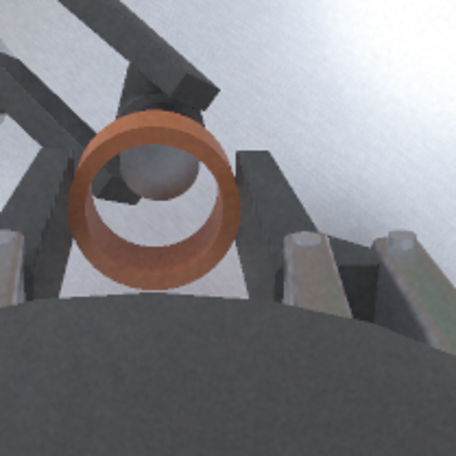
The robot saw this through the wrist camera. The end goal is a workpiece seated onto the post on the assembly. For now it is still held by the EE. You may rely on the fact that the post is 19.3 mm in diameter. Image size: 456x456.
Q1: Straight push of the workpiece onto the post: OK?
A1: Yes. It's lined up and straight, so slide it straight on.
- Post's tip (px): [159, 162]
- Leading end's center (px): [154, 187]
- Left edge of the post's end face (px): [119, 162]
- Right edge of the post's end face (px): [200, 162]
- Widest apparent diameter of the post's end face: 81 px
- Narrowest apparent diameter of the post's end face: 77 px
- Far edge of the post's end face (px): [160, 201]
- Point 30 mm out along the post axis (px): [160, 200]
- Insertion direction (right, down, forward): [-0.03, -0.17, 0.99]
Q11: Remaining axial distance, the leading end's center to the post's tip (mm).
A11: Hard to tell from nearly end-on: probably 0 to 20 mm. A side view would settle it.
